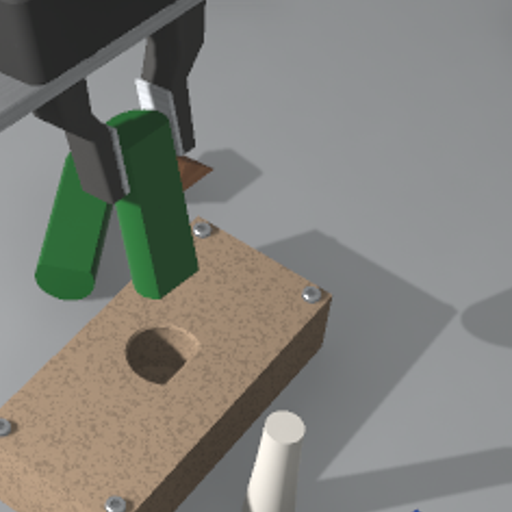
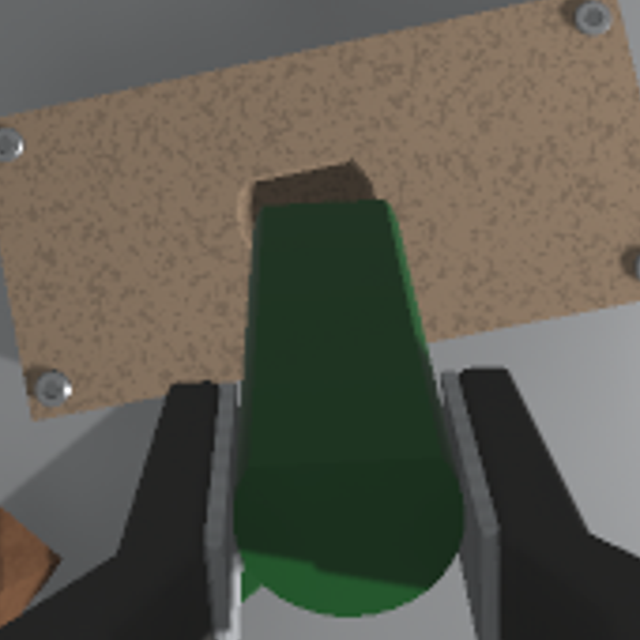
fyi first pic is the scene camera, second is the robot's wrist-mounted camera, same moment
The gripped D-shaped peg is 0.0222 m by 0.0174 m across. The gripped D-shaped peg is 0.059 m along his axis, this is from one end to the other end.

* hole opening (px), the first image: (164,353)
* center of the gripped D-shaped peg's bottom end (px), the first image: (166,278)
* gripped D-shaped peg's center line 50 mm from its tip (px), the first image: (139,152)
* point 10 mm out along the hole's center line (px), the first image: (166,334)
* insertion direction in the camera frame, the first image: [-0.05, 0.75, 0.66]
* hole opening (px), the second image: (307,212)
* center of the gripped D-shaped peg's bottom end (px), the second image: (326,241)
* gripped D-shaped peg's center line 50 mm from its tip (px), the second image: (343,459)
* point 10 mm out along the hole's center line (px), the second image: (304,219)
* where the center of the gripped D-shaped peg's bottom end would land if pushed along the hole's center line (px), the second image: (331,206)
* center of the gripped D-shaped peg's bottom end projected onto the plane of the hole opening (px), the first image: (156,362)

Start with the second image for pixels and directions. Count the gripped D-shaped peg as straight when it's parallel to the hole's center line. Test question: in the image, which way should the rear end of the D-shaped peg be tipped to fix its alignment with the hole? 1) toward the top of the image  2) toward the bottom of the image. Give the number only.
1

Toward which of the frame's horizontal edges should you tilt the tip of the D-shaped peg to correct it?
Toward the bottom edge

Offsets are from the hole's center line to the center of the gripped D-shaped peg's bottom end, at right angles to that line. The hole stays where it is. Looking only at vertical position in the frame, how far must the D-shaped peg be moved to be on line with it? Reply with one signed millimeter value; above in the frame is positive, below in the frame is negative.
-1.1 mm

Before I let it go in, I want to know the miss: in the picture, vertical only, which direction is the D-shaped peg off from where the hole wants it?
Up

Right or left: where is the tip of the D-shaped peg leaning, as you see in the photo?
left

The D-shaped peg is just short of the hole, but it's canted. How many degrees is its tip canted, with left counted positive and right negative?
+3.3°

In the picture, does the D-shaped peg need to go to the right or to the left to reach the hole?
It needs to go to the left.

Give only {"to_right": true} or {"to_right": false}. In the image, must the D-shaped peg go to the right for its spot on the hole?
{"to_right": false}

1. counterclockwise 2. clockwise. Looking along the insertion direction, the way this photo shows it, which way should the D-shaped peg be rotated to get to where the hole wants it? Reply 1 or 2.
1

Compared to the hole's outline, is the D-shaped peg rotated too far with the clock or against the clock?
with

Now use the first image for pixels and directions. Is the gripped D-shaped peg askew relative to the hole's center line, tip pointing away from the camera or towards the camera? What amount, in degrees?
towards, 9.6°

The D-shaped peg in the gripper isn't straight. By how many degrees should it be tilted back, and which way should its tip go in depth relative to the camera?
9.6°, tip away from the camera
